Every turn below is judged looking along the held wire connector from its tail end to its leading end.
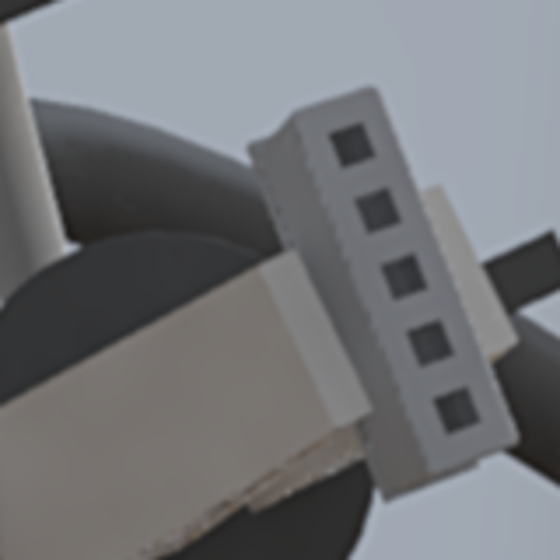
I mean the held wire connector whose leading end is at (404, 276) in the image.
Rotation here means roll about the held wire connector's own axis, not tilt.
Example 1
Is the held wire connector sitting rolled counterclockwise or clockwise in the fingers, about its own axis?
counterclockwise
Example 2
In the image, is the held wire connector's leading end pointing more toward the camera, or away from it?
toward
